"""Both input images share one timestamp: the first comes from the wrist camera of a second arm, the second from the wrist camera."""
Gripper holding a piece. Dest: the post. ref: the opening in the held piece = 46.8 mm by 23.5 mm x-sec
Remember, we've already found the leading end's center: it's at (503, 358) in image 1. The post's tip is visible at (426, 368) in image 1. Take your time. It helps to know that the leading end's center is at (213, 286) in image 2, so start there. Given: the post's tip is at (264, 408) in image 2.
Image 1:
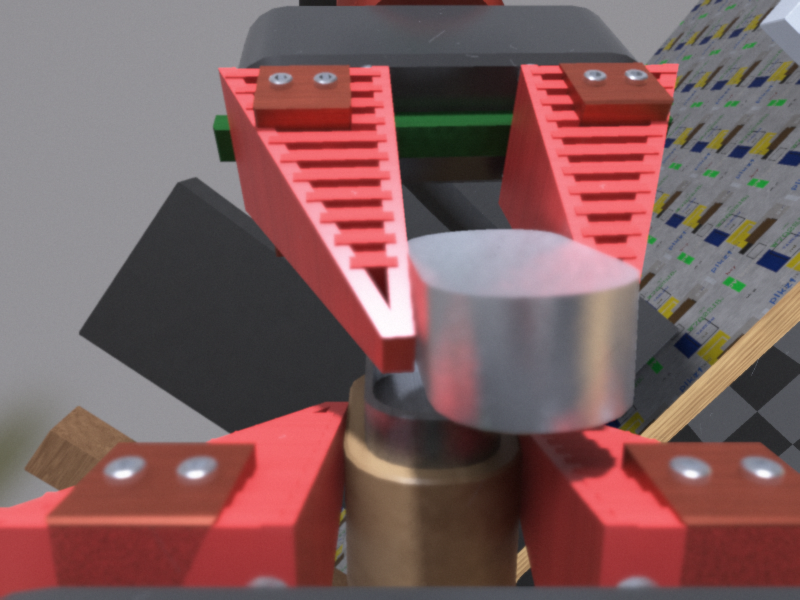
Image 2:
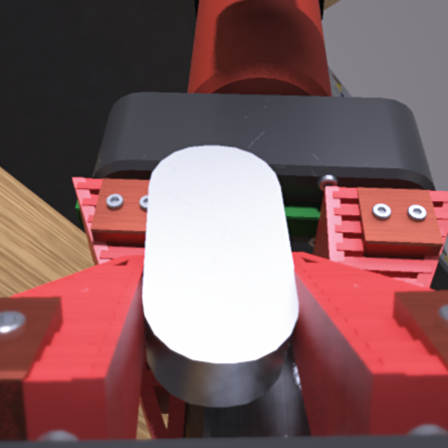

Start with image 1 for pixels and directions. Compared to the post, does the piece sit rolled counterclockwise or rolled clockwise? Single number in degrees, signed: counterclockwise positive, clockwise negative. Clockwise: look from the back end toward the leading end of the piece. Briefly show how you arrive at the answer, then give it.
Across its leading end, its midline runs from (416, 365) to (587, 351)
Matched to the post, that would run from (416, 364) to (589, 352)
So it's rolled about 2° counterclockwise
=> 2
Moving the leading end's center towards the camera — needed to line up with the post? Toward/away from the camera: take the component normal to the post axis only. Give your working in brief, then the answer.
Image 1: leading end at (503, 358), post at (426, 368)
Image 2: leading end at (213, 286), post at (264, 408)
Let g be the gap along the axis, d the offset away from image 1's camera, and s the offset to the right in image 1
s ≈ 12.6 mm
In image 1 it looks 1.7 mm out along the axis: 0.94 g + 0.33 d - 0.02 s = 1.7
In image 2 it looks 20.5 mm out along the axis: 0.39 g - 0.92 d - 0.04 s = 20.5
Solving: g = 8.8 mm, d = -19.1 mm
=> No
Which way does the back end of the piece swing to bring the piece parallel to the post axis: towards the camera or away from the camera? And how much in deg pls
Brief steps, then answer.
Leading end at (503, 358)
10 mm back along its center line: (502, 293)
If it were straight, that would be at (505, 293)
The difference has a component of 0.6 px towards the camera
At about 1.49 px/mm, that's 0.6 / 1.49 = 0.4 mm
Its back end leans asin(0.4 / 10) = 2° that way, so its leading end points away from the camera
=> 2° away
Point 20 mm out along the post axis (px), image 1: (427, 262)
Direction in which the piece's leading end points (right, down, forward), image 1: [0.05, 0.96, 0.27]
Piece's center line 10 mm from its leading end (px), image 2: (215, 256)
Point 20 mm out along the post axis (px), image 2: (271, 358)
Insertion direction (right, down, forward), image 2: [0.03, 0.70, 0.71]
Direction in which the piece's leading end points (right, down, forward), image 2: [-0.03, 0.73, 0.69]
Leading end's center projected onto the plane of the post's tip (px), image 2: (213, 309)
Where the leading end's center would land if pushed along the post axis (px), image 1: (501, 412)
